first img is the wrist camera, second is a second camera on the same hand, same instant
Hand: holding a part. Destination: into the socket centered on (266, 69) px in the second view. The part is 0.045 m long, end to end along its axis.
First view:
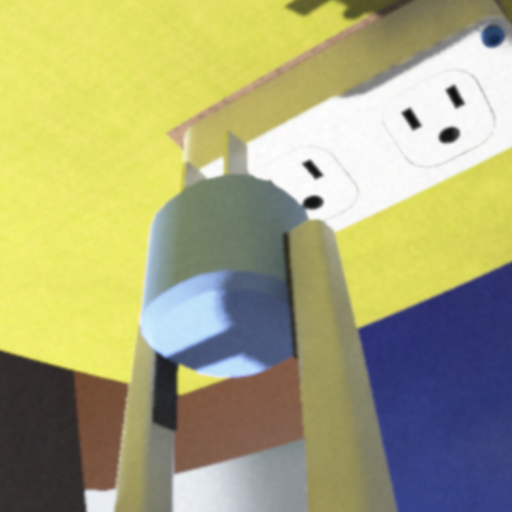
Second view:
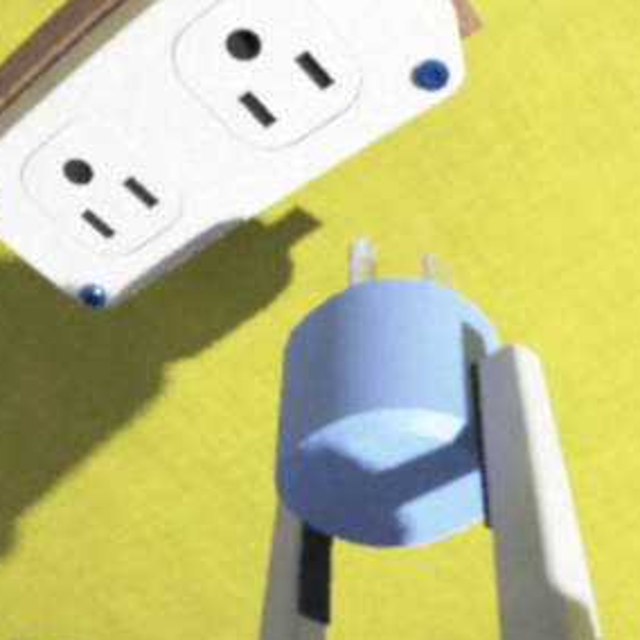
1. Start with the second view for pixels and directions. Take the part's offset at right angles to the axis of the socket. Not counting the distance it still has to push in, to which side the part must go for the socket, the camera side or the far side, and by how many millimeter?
To the camera side, 24.2 mm.

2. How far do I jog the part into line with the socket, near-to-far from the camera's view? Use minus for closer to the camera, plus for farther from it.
-24.2 mm

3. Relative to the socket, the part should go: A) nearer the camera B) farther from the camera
A

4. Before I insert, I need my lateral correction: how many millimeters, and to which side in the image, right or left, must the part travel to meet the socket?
23.4 mm, left

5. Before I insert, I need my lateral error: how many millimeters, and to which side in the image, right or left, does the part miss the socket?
23.4 mm, right

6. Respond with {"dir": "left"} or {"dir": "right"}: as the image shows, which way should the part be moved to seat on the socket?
{"dir": "left"}

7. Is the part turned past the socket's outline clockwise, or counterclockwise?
counterclockwise
